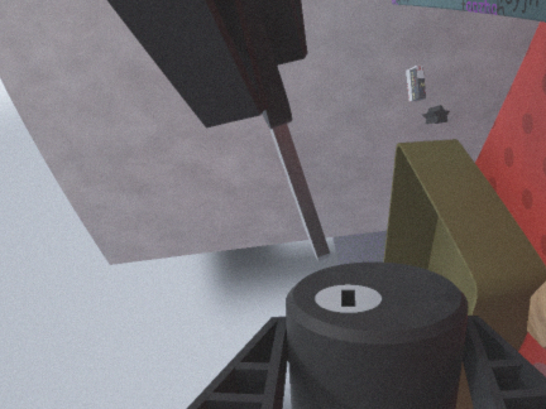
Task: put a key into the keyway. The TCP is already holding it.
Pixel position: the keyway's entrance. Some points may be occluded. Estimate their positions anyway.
(348, 298)
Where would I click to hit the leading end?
(322, 255)
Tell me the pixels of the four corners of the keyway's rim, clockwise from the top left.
(341, 289), (354, 289), (355, 307), (341, 307)
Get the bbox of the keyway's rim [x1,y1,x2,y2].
[341, 289, 355, 307]
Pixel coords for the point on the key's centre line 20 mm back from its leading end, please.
(292, 169)
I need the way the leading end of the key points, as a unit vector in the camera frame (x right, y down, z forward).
[0.25, 0.79, 0.56]
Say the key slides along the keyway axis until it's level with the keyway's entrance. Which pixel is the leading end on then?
(323, 312)
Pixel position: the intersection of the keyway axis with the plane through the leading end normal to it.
(348, 244)
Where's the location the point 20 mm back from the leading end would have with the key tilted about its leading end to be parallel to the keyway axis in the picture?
(321, 157)
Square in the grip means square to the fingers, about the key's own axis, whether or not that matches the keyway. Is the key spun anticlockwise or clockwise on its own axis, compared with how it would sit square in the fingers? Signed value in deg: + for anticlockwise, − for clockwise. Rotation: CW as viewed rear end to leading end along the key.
+25.8
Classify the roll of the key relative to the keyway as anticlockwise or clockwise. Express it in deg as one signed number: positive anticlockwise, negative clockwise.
+14.9
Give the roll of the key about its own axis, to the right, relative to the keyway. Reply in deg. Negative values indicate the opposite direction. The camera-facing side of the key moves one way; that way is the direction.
+14.9
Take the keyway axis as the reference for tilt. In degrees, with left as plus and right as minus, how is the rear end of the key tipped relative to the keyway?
+14.6°
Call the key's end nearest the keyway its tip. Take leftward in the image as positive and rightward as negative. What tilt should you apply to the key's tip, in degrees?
14.6°
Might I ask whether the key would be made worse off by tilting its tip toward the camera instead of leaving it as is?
No
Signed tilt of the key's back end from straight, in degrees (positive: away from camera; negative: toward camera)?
-16.3°
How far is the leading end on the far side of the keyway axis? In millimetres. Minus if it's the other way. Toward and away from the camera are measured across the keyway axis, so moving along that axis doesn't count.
-7
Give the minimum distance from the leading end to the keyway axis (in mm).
9
